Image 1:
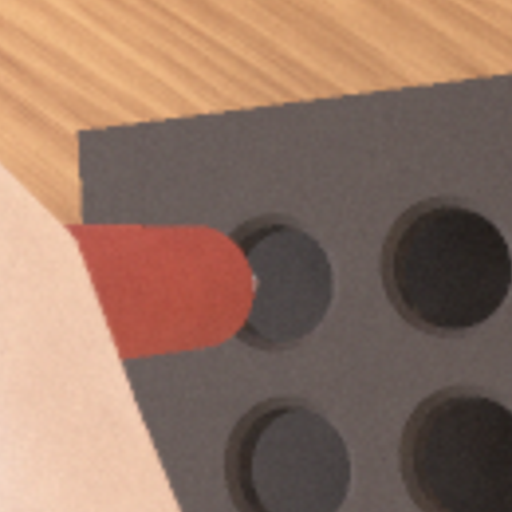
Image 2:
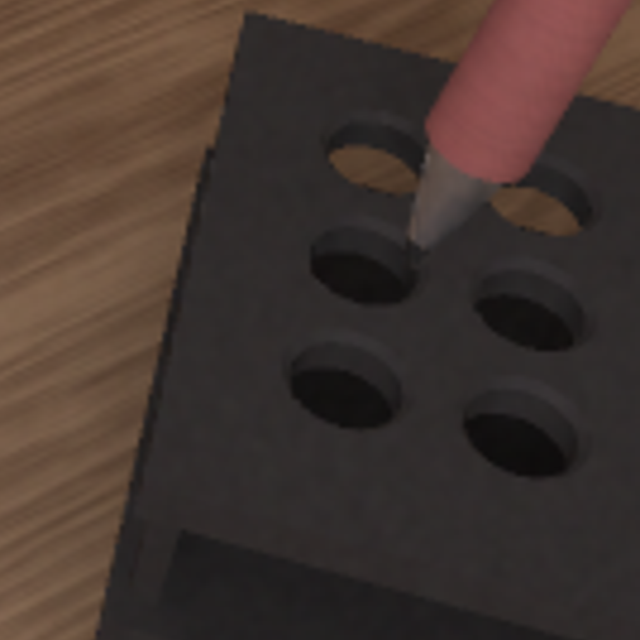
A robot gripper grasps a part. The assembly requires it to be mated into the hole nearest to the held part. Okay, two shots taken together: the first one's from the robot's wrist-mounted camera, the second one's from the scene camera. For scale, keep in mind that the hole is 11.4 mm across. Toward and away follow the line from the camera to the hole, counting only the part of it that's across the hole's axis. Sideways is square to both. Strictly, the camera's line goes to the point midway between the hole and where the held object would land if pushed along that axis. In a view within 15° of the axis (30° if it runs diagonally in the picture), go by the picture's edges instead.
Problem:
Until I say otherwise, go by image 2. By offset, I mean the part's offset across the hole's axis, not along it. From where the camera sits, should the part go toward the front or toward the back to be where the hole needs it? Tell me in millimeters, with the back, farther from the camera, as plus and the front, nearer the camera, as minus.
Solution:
-3.4 mm
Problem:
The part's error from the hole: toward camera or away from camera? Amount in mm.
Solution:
Away from camera, 3.4 mm.
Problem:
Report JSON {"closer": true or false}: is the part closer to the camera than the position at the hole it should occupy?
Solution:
{"closer": false}
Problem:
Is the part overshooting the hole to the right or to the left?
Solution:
right
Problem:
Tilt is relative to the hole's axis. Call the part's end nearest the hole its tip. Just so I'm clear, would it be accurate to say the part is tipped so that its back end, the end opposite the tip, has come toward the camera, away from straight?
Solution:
No
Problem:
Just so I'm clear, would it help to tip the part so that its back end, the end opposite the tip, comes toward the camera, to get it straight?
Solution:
Yes
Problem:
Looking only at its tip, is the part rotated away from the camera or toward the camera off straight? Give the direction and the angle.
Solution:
Toward the camera, 5°
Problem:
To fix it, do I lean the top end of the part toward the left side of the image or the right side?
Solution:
Left side
